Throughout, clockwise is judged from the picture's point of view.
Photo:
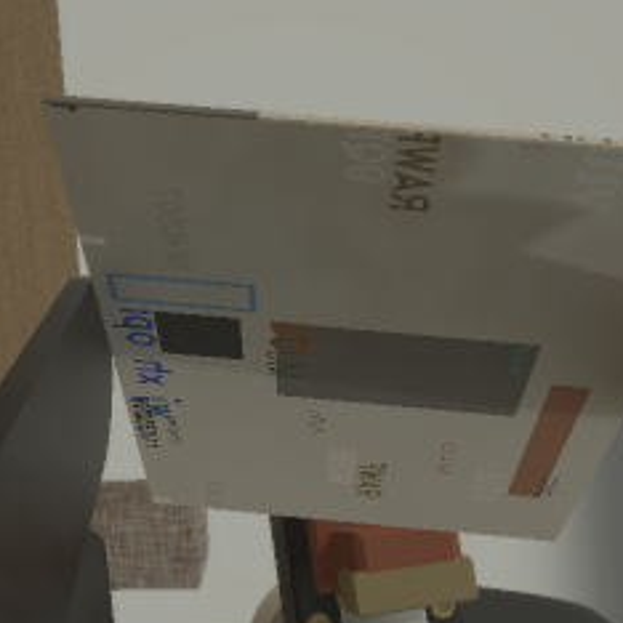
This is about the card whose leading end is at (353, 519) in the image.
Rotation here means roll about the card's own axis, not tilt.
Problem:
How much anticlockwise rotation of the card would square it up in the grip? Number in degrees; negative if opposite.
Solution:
6
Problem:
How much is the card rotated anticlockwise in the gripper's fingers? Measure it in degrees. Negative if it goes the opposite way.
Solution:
-6
